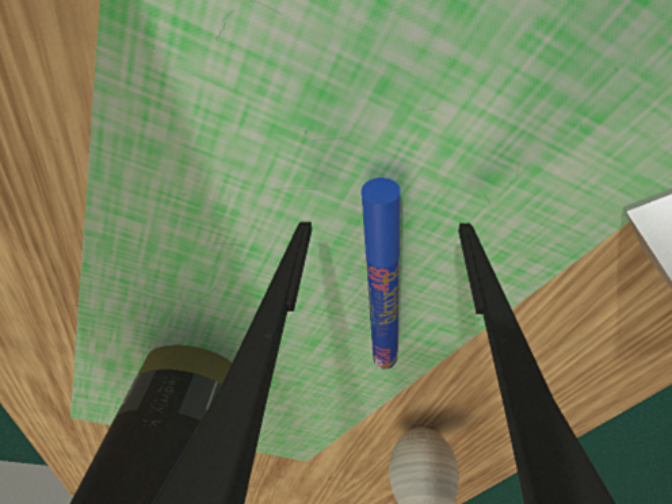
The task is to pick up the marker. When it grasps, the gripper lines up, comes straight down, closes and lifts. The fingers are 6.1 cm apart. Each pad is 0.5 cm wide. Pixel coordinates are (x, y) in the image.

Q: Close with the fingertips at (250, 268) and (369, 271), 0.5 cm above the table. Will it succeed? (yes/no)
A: no
